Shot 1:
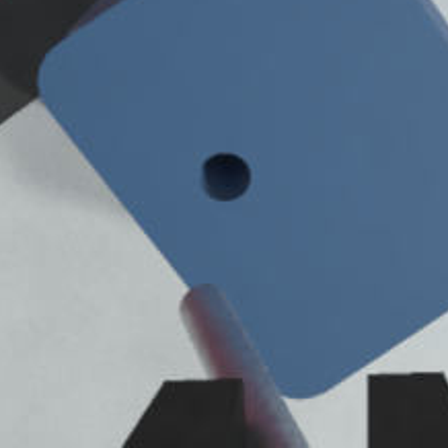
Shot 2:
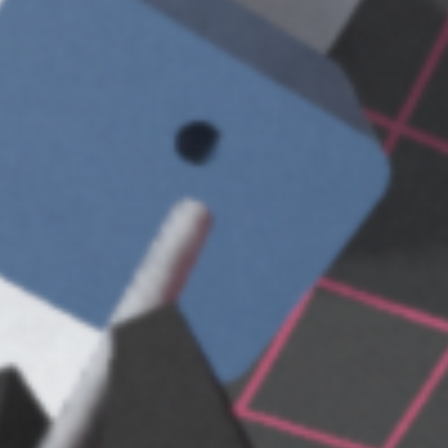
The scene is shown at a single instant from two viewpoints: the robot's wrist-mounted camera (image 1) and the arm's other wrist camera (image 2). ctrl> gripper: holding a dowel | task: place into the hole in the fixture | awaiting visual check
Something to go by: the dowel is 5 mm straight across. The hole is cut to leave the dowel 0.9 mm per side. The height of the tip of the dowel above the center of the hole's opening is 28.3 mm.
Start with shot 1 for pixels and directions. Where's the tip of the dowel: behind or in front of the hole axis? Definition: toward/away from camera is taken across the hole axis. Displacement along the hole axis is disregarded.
behind
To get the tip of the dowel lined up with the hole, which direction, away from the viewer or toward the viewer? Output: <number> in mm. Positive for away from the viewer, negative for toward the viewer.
-2.6
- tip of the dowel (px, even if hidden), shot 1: x=202, y=304
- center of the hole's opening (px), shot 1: x=225, y=177
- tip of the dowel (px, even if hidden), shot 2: x=193, y=216
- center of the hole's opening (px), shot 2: x=198, y=143
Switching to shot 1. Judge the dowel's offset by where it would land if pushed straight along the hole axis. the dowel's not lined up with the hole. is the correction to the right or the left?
to the left
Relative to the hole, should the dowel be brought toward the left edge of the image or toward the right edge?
It should be brought toward the left edge.
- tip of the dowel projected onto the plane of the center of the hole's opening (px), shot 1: x=225, y=196
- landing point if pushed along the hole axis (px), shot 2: x=190, y=127
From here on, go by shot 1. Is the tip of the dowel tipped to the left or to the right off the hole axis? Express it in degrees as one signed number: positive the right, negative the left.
-18
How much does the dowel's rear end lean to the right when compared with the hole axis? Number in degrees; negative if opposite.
18
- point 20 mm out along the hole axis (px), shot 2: x=201, y=204
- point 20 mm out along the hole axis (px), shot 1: x=209, y=245
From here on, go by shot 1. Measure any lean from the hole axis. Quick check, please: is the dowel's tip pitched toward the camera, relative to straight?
No
